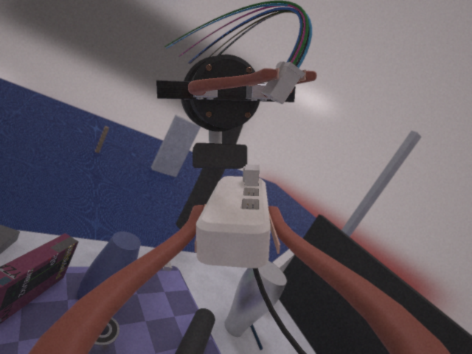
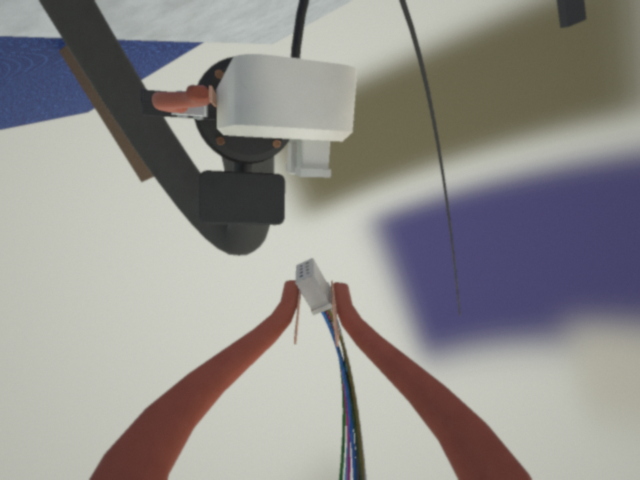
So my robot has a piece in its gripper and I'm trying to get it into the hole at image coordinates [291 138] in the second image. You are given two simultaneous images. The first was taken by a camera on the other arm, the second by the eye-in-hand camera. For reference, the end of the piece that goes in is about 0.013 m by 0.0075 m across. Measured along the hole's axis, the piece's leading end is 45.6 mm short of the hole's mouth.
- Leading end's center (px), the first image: x=271, y=98
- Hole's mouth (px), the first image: x=251, y=191
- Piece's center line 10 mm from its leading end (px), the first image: x=284, y=78
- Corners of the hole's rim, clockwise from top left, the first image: x=244, y=187, x=258, y=188, x=259, y=196, x=242, y=195
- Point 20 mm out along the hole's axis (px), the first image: x=252, y=152
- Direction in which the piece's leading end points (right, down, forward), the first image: [-0.52, 0.82, 0.24]
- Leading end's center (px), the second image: x=304, y=269
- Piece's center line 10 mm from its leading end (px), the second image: x=316, y=290
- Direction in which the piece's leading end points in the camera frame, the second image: [-0.45, -0.81, -0.38]
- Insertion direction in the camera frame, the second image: [0.05, -0.96, -0.27]
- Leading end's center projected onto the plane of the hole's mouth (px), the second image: x=310, y=139
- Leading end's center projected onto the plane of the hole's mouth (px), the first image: x=266, y=195
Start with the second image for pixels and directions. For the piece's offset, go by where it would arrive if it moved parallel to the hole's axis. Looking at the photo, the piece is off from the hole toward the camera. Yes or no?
No
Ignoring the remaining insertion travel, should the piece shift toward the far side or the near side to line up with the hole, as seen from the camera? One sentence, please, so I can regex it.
It should shift toward the near side.
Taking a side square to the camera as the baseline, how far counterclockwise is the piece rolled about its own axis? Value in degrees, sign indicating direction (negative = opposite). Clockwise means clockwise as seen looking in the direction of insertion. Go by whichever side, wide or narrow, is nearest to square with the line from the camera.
14
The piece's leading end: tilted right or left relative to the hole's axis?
Left
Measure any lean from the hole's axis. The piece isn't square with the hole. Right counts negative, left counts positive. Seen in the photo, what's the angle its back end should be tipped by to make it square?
30°
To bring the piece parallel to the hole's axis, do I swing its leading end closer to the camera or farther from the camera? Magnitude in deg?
8° farther
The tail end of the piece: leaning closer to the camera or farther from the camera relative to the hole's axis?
Farther
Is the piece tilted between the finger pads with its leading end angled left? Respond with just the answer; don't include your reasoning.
Yes
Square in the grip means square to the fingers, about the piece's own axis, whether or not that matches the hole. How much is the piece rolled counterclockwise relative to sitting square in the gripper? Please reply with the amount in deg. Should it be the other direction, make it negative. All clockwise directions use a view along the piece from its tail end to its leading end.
-3
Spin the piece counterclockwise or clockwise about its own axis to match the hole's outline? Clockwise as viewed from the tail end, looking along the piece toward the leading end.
Clockwise
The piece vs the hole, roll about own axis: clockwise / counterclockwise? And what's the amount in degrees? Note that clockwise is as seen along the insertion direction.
19° counterclockwise
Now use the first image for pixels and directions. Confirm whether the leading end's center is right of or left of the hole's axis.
Right
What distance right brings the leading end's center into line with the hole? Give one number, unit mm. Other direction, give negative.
-7.6
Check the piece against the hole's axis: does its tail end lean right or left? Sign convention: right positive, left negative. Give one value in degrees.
31
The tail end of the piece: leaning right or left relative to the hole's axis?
Right
